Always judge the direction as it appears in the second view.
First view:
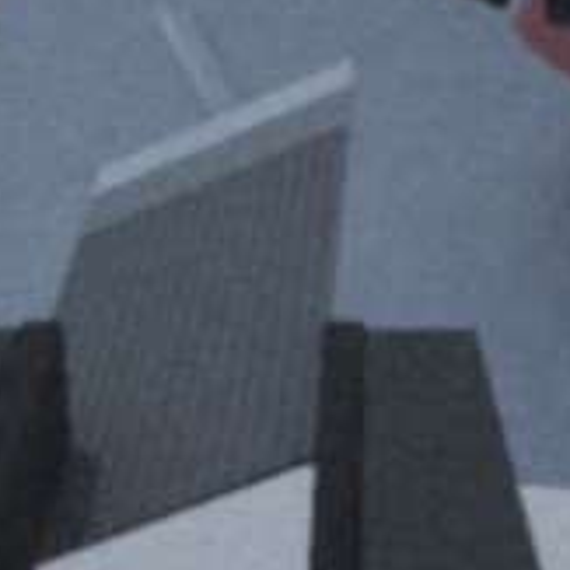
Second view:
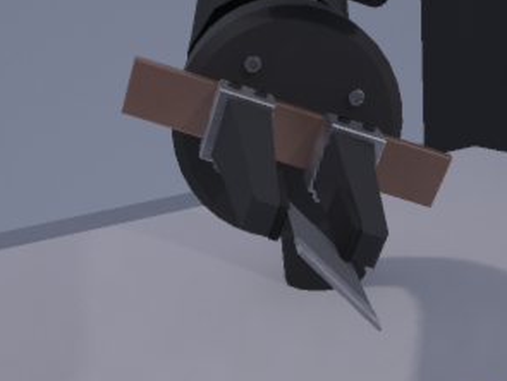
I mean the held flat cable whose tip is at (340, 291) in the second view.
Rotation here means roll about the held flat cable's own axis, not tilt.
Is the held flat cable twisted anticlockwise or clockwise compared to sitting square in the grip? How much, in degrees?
Clockwise, 27°
